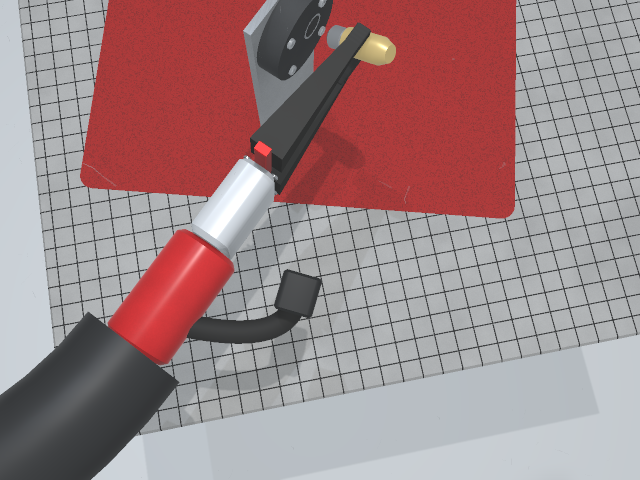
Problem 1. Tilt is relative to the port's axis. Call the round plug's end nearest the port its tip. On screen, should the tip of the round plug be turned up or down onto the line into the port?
up

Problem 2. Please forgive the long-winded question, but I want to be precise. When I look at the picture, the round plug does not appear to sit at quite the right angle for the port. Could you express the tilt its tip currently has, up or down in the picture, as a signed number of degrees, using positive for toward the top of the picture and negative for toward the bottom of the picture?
-11°

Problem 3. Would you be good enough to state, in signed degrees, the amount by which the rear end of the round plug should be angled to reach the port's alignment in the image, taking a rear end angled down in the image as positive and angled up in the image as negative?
+11°

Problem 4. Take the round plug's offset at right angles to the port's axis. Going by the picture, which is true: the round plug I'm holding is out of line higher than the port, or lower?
higher

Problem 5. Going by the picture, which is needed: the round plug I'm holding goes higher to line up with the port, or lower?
lower

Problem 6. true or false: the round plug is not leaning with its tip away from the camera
false

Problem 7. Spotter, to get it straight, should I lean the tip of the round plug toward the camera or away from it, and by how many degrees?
Toward the camera, 23°

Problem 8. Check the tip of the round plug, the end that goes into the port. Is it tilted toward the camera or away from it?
Away from it
